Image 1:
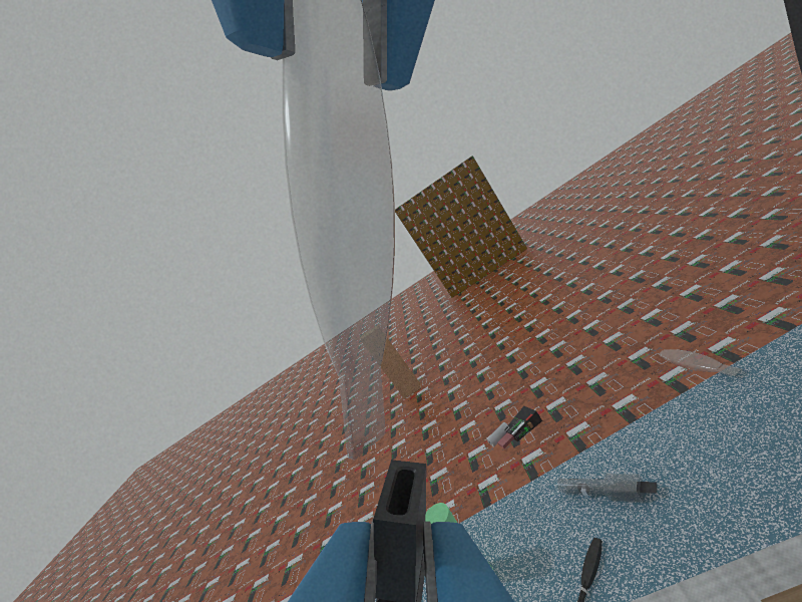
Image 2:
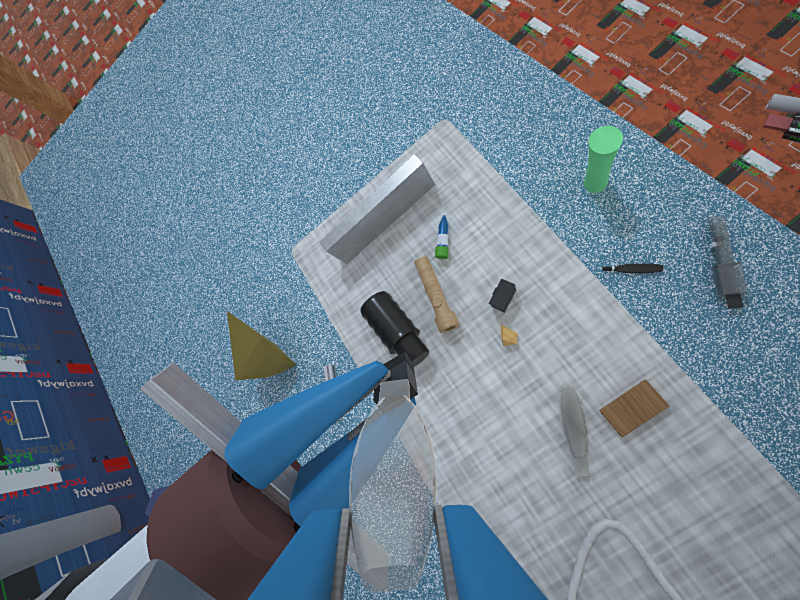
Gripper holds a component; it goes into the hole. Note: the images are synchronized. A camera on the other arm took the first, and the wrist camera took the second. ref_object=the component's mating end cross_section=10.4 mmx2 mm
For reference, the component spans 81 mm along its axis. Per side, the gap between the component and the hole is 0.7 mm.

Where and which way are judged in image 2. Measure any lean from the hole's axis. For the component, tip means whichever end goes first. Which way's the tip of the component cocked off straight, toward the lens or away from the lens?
Away

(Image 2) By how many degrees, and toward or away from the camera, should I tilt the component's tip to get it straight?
2.8 degrees, toward the camera.

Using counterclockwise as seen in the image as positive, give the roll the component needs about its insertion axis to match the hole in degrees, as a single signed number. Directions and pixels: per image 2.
24.0

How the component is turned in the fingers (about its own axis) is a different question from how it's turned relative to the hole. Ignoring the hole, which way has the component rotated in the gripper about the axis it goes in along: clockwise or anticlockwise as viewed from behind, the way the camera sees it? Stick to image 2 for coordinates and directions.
anticlockwise

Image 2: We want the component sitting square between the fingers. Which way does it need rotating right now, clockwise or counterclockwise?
It needs rotating clockwise, by 6.7°.

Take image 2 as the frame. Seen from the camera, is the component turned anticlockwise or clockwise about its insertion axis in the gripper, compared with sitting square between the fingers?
Anticlockwise

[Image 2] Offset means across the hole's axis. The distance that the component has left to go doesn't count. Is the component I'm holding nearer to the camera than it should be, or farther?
It's nearer than it should be.
